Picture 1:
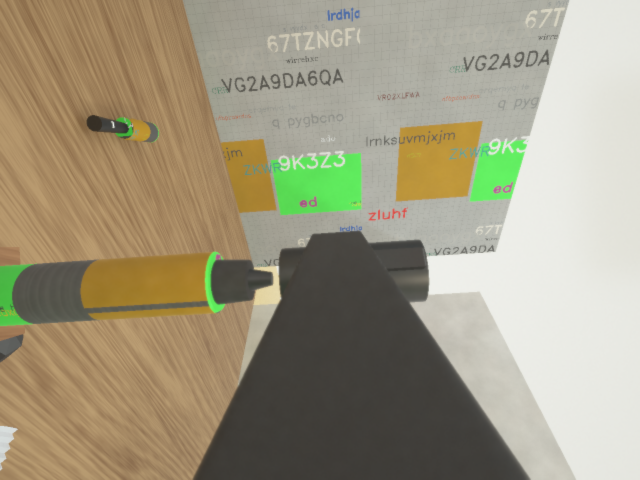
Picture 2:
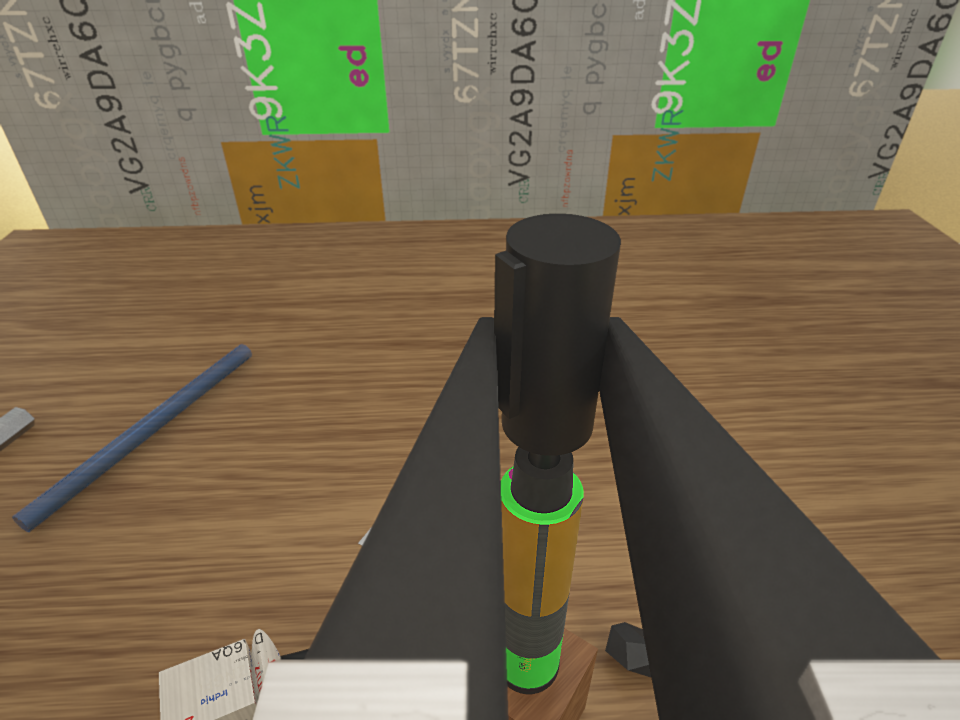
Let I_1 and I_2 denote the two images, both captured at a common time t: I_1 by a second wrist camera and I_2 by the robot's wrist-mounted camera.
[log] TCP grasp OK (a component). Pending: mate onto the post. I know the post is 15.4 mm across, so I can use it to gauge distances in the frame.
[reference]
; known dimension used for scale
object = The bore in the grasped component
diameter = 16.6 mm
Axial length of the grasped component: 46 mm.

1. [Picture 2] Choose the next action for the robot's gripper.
It's lined up and straight, so slide it straight on.
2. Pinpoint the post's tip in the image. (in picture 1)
(272, 278)
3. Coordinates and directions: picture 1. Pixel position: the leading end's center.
(283, 278)
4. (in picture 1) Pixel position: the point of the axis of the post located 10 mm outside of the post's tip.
(301, 276)
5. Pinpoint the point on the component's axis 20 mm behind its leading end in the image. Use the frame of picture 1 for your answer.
(343, 275)
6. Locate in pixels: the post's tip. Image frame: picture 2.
(546, 434)
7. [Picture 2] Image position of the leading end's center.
(547, 423)
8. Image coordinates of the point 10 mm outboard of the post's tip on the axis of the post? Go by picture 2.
(548, 401)
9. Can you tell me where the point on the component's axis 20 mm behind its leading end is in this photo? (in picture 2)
(553, 352)
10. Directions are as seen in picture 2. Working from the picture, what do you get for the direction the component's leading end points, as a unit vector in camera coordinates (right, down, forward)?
[0.00, 0.79, 0.61]
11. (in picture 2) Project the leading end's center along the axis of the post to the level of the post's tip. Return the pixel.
(546, 436)
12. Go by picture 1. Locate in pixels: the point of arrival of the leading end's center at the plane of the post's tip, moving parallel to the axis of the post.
(272, 279)
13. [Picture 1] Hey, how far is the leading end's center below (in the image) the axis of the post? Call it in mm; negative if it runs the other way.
+0.3
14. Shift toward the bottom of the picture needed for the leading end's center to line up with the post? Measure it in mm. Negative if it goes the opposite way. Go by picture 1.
-0.3
